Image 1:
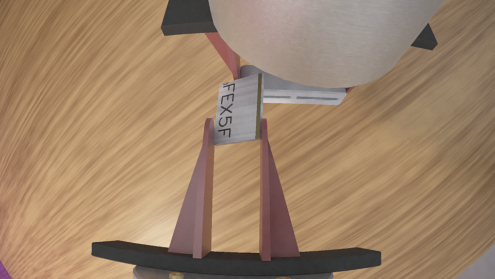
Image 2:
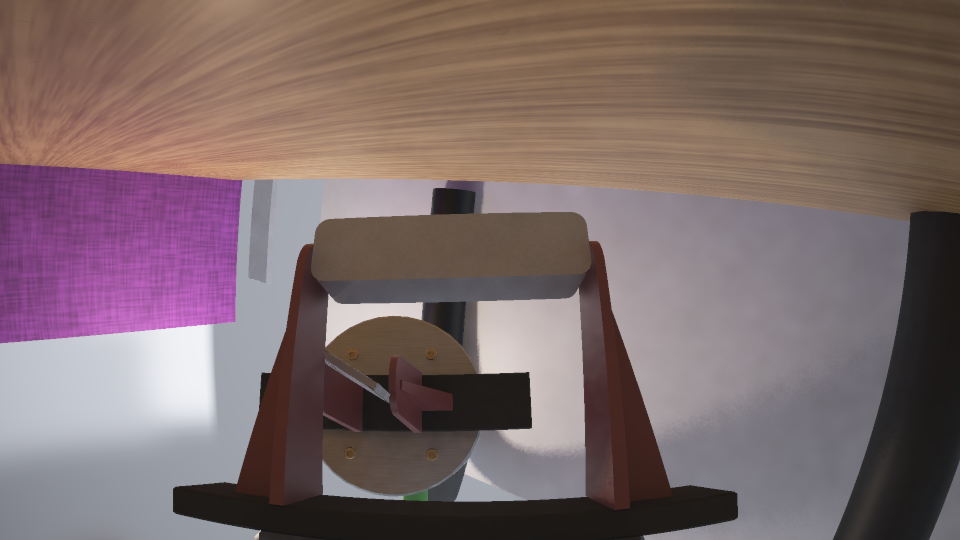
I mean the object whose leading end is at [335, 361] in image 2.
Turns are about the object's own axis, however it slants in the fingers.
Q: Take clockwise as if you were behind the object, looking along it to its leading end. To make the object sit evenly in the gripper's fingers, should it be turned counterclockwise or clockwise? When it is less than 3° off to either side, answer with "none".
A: clockwise
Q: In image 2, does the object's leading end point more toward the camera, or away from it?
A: toward
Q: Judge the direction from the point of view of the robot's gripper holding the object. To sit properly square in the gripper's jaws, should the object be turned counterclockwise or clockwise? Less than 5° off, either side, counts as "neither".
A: clockwise
